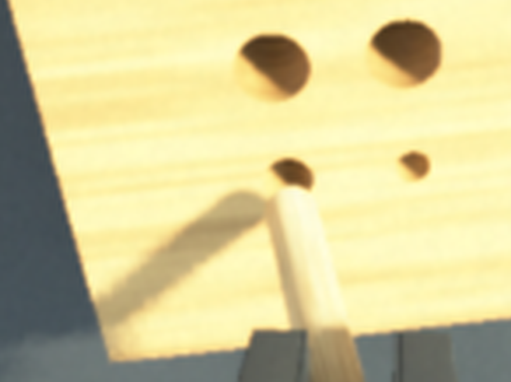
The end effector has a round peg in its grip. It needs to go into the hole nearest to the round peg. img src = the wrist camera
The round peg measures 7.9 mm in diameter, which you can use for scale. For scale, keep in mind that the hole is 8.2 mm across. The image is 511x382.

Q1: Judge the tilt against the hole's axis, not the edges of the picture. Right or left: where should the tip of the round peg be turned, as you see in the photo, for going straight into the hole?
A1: right

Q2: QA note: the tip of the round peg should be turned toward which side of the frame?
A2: Right

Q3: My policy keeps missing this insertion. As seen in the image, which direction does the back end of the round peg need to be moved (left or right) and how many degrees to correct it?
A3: Left, 7 degrees

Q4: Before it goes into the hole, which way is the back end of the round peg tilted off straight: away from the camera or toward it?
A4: The back end is tilted 2° away from the camera.

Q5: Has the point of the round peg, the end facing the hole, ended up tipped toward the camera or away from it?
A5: Toward the camera
